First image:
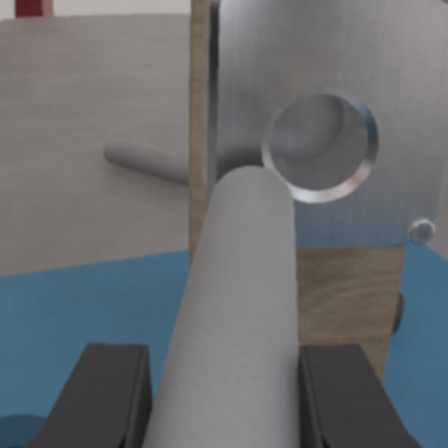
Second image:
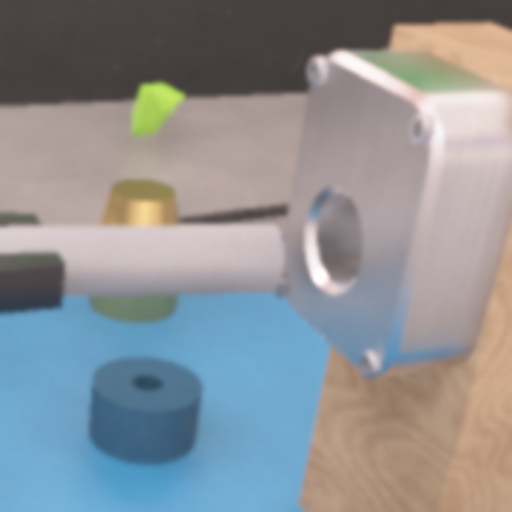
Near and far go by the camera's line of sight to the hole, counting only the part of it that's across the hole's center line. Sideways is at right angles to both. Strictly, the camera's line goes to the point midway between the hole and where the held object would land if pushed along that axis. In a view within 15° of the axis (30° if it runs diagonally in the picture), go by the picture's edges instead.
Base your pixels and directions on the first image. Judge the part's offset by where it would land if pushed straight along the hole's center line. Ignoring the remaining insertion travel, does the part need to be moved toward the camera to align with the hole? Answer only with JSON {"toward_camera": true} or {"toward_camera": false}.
{"toward_camera": true}
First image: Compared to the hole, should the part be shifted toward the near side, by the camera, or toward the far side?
Toward the near side, 1.8 mm.
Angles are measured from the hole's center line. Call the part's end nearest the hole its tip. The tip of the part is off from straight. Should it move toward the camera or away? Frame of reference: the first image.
toward
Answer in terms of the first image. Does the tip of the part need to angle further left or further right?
Further left
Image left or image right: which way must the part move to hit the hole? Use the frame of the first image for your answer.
Image right
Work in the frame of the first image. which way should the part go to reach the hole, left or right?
right
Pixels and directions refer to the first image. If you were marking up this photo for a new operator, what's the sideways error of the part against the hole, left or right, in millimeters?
Left, 18.2 mm
